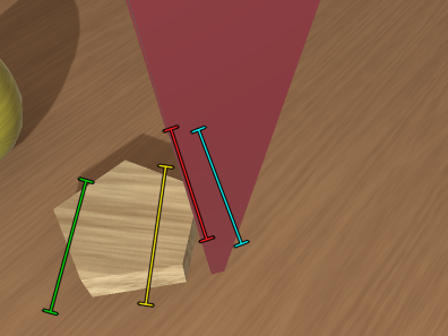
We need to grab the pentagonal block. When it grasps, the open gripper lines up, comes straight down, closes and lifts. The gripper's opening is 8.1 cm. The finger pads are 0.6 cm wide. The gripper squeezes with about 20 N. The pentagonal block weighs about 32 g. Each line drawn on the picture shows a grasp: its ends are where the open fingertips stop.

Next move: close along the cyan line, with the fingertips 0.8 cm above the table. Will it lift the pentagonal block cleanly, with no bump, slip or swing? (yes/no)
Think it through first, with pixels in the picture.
Open fingertips: (198, 129) and (241, 243)
Way in: clear.
Between the pads: nothing. They close 0.8 cm to the side of it.
Answer: no
